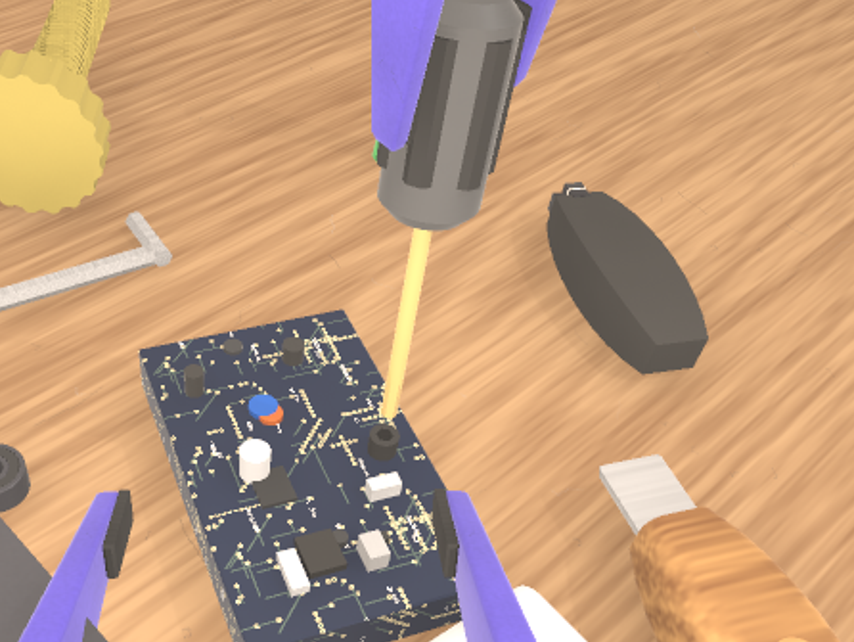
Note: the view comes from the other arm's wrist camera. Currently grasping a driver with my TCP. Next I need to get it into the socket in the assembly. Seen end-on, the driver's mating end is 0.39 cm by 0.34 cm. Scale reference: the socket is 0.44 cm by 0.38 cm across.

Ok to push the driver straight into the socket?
No. Swing the driver's top 8° toward the camera, pivoting on its lower end. Roll it 5° clockwise, as seen from its top. Shift the driver 1.2 mm toward the camera. Then guide it straight in.
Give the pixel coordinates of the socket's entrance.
(384, 434)
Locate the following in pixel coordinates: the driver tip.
(388, 414)
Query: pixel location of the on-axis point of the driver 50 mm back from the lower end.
(424, 222)
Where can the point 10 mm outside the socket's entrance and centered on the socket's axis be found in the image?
(390, 406)
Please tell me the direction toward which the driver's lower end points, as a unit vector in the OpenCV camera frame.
[-0.07, 0.72, 0.69]
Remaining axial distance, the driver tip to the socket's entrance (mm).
6.0 mm
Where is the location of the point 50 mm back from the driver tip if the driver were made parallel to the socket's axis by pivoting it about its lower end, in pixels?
(421, 242)
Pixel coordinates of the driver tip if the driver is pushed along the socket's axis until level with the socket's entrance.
(385, 431)
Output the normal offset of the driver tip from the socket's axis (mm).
1.2 mm
